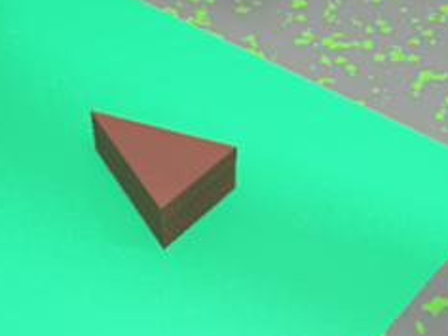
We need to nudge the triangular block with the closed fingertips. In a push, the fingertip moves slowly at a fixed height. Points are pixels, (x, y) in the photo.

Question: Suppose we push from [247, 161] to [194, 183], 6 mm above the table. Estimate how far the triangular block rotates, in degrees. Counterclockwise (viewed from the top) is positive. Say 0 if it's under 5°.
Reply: -19
